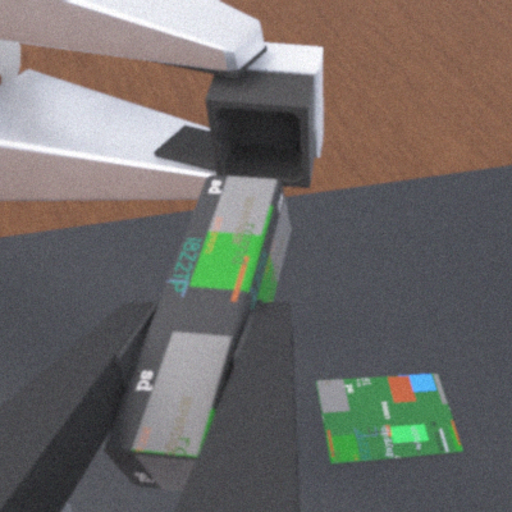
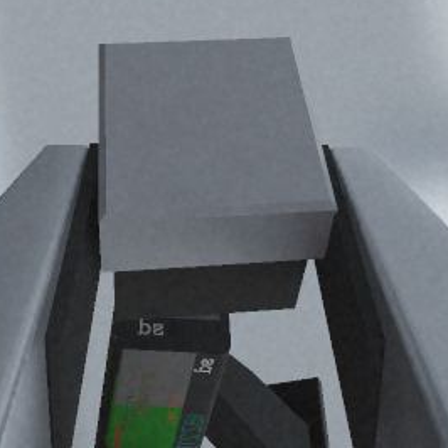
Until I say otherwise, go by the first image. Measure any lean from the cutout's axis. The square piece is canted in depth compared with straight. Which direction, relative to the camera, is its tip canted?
Toward the camera
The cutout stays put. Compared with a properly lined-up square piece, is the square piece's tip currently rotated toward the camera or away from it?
The tip is rotated 7° toward the camera.
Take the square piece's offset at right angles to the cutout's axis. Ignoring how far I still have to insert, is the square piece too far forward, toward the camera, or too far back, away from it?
It's too far back.
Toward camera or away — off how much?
3 mm away from the camera.
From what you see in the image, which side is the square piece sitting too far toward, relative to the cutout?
The right
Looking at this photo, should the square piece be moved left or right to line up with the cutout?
It should be moved left.
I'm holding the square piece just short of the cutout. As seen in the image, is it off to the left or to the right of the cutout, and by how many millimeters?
To the right, 1 mm
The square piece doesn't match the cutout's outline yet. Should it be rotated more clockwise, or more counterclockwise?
It should be rotated more clockwise.
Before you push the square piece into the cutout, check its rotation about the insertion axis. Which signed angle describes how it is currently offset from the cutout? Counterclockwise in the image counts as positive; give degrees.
+4°
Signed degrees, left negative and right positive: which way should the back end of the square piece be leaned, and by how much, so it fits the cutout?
+3°
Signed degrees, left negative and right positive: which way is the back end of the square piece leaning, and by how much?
-3°
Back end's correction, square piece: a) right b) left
a
